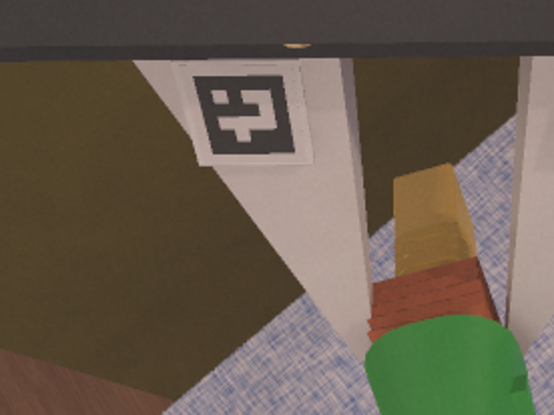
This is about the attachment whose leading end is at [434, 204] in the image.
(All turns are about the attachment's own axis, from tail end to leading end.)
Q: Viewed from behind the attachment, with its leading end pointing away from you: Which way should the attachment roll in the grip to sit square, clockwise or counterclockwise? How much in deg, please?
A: Clockwise, 16°
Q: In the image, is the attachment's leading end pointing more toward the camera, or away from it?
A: Away
